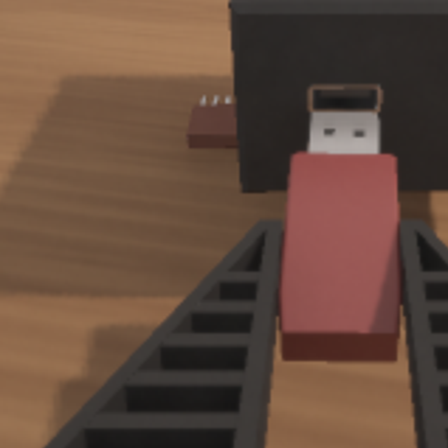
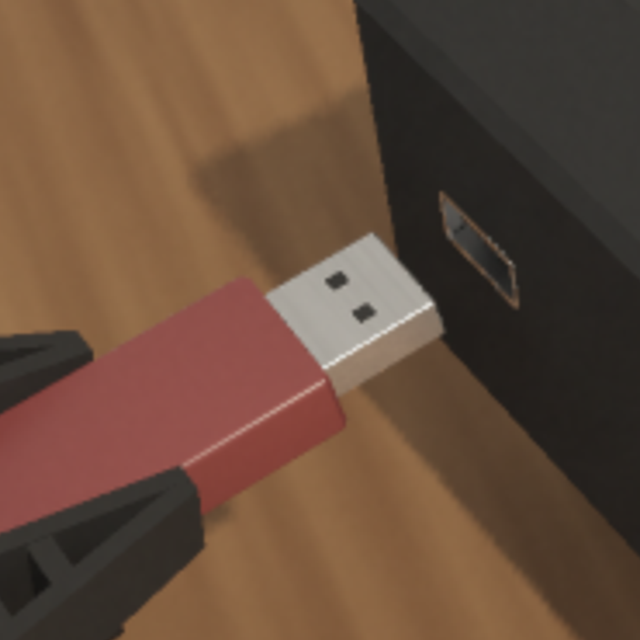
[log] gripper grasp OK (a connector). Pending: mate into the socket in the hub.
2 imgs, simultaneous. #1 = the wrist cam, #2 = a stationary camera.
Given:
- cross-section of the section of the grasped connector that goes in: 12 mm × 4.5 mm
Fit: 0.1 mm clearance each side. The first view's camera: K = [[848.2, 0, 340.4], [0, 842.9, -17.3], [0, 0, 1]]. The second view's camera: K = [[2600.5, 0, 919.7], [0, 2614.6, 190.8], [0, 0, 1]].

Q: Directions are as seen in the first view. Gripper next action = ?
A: Swing the connector's back end 8.3° toward the viewer, pivoting on its tip. Then slide it straight in.
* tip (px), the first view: (344, 120)
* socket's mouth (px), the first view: (344, 99)
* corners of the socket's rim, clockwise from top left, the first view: (312, 88), (377, 88), (377, 110), (312, 110)
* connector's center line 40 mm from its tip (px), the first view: (340, 309)
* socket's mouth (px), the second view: (478, 249)
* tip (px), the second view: (409, 281)
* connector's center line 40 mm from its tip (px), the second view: (19, 513)
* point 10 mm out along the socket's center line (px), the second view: (386, 293)
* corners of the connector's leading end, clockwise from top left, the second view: (373, 230), (435, 301), (447, 333), (385, 262)
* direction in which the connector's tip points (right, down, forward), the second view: [0.79, -0.50, 0.36]
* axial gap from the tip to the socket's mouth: 7 mm
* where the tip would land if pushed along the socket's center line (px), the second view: (478, 248)
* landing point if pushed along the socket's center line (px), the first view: (344, 99)
